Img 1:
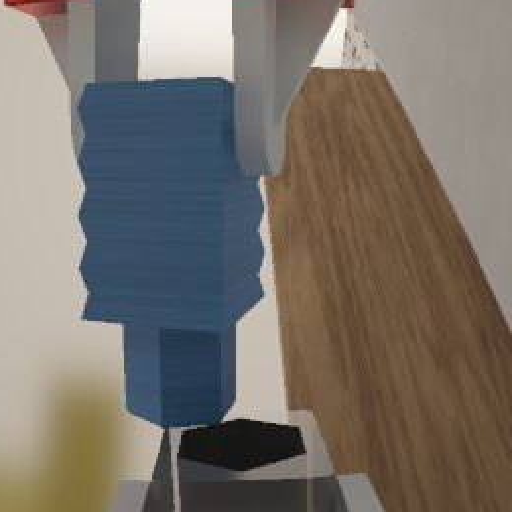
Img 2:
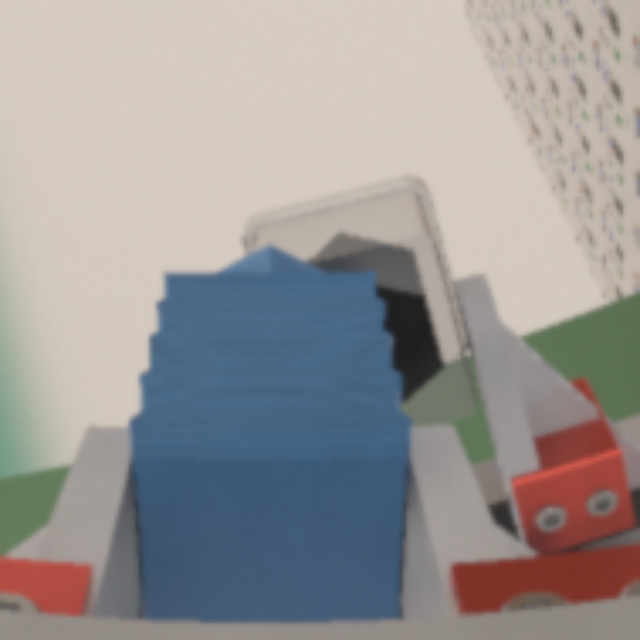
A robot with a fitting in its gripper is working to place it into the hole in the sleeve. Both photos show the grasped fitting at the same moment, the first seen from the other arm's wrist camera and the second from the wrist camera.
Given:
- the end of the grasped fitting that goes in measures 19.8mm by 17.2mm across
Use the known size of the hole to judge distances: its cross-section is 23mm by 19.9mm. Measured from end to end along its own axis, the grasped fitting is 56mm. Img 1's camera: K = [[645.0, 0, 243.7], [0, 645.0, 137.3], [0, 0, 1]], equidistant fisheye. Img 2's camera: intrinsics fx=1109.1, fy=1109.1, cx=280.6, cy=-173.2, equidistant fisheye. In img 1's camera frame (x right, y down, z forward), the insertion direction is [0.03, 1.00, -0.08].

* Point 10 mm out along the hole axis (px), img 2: (368,383)
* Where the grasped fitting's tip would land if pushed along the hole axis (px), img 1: (183,421)

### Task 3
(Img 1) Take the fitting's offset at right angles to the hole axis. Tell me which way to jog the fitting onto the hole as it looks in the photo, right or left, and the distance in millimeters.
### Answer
Right, 9.7 millimeters

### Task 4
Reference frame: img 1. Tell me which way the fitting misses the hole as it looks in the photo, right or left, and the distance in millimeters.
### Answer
Left, 9.7 millimeters

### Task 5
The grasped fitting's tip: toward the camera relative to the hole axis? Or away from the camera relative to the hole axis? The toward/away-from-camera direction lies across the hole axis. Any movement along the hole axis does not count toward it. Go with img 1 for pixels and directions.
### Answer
Away

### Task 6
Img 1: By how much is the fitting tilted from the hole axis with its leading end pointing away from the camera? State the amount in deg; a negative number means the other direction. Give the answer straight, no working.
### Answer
2

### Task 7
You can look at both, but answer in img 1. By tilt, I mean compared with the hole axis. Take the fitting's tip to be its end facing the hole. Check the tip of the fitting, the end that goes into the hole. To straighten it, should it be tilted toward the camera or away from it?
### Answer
Toward the camera
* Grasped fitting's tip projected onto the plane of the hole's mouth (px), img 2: (270,302)
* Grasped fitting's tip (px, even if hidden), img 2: (270,309)
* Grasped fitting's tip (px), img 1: (182,409)
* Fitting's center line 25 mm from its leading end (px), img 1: (179,272)
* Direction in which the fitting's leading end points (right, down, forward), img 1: [0.01, 1.00, -0.04]
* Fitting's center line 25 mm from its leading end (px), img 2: (270,401)
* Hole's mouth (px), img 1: (241,442)
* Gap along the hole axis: 2.4 mm
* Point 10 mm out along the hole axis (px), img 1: (239,385)

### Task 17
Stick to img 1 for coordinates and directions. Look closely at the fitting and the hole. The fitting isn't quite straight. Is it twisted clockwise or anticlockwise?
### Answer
clockwise

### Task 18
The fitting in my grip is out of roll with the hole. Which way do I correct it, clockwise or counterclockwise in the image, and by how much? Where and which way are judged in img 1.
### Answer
Counterclockwise, by 15°.
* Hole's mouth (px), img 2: (364,350)
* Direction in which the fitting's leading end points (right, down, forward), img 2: [-0.01, 0.00, 1.00]

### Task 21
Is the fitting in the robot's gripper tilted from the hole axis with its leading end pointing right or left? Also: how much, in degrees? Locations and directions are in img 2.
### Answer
2° left

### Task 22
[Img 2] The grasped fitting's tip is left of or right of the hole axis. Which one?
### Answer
Left

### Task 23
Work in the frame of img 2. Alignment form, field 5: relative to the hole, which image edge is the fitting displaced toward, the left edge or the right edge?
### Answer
Left edge
